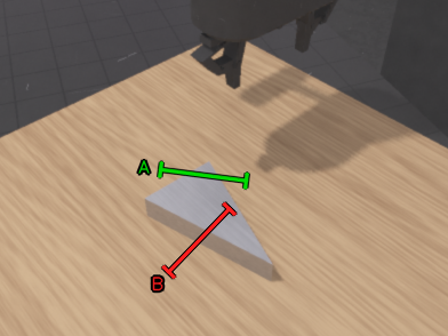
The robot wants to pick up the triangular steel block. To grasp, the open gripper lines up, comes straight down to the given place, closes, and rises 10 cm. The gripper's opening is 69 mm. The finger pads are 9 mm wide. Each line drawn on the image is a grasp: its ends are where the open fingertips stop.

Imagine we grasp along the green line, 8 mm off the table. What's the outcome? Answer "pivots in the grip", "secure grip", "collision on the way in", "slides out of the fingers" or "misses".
slides out of the fingers
